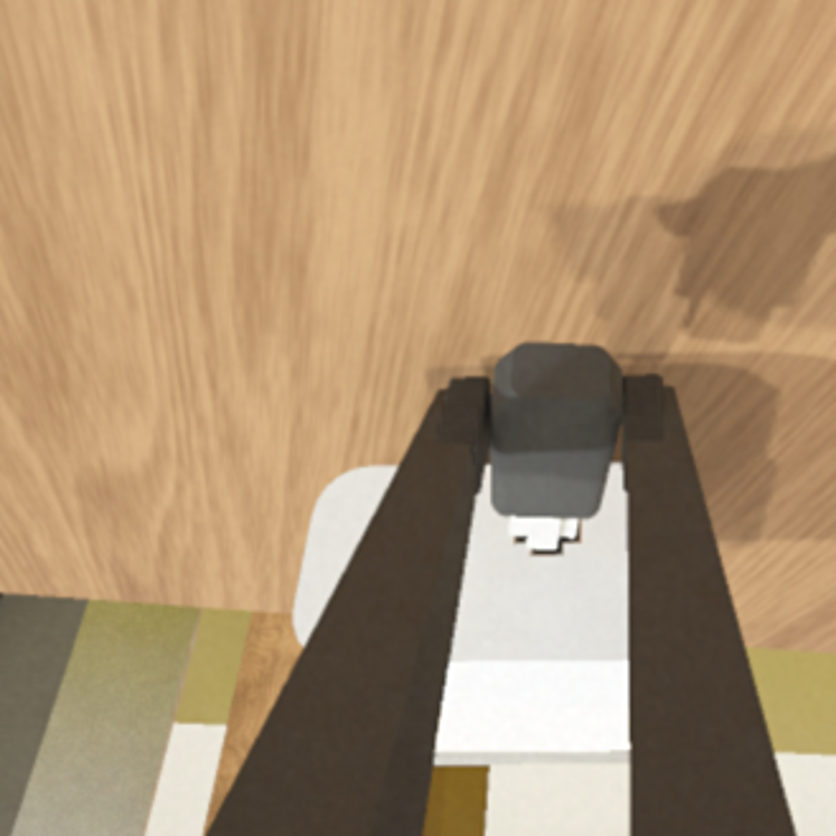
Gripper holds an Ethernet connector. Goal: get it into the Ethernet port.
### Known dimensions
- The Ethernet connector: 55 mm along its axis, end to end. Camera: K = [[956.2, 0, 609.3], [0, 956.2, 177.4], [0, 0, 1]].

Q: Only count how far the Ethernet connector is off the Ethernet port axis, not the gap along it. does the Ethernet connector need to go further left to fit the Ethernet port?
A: no

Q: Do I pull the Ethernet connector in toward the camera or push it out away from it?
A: Push it out away from the camera, 2.9 mm.

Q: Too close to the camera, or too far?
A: Too close.

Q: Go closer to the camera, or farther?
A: Farther.

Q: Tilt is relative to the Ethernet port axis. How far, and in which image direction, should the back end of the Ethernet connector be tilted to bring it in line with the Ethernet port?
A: 7° to the left

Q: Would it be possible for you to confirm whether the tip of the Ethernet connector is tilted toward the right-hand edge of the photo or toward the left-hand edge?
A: It is tilted toward the left-hand edge.

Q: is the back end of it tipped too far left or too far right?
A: right
